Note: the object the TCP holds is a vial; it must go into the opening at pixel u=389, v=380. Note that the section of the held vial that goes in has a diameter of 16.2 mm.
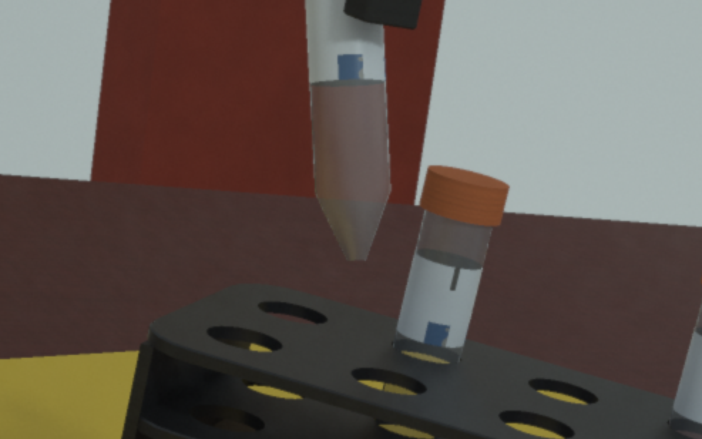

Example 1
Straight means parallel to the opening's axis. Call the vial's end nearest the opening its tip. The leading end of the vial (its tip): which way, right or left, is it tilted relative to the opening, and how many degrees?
Right, 16°
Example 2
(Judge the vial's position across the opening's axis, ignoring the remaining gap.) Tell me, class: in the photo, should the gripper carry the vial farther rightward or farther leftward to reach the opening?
It should carry it farther rightward.
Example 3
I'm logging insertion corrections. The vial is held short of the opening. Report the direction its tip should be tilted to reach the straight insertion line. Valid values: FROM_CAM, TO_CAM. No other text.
FROM_CAM
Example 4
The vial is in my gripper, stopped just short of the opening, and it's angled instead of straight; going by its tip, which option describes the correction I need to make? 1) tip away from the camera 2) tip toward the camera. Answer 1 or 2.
1
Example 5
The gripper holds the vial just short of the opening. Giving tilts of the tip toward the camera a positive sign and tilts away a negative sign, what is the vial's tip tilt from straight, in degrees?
+11°
